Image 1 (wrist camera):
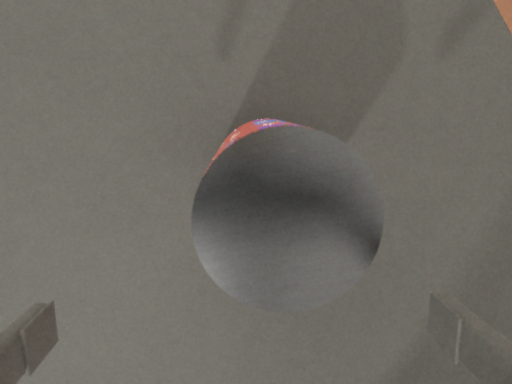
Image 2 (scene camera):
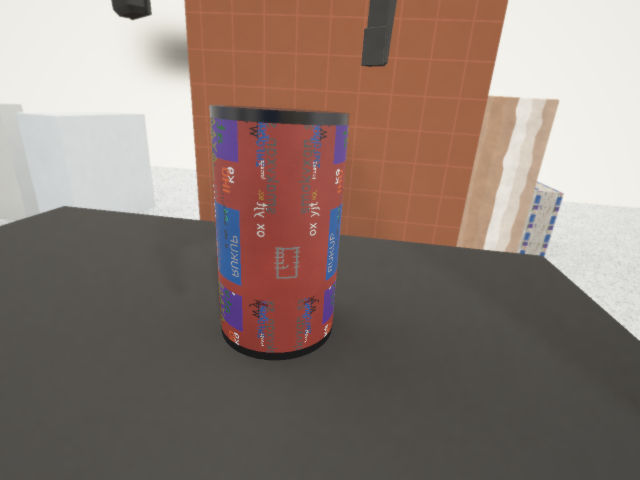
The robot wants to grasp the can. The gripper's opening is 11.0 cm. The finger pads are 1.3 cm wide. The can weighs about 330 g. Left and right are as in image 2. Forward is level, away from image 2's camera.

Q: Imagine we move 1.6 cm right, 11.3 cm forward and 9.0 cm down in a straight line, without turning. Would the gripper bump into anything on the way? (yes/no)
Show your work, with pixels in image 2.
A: Path of the gripper's tip: (288, 48) to (317, 201)
Height above the table: 14.5 cm to 5.4 cm
After 5.8 cm, a finger hits the can at (221, 106).
Answer: yes
